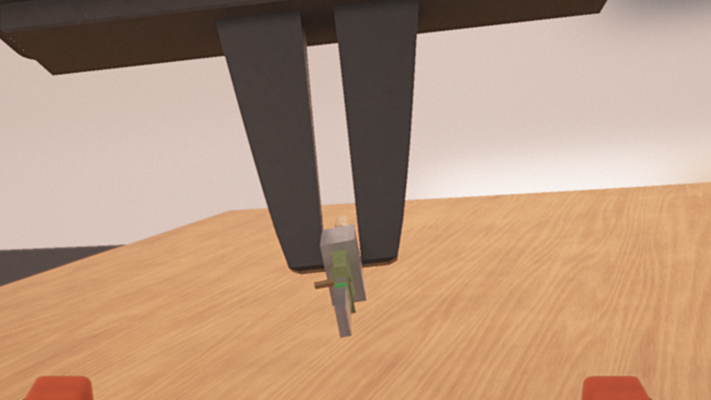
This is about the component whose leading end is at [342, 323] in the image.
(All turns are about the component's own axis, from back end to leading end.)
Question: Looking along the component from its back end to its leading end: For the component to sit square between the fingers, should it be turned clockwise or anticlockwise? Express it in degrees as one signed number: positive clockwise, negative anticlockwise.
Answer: -4.4

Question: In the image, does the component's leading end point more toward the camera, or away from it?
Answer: Toward

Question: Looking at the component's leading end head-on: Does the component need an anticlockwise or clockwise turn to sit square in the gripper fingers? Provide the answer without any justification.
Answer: Clockwise

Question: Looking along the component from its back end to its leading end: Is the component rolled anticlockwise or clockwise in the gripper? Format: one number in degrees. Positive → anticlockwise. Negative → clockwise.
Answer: -4.4
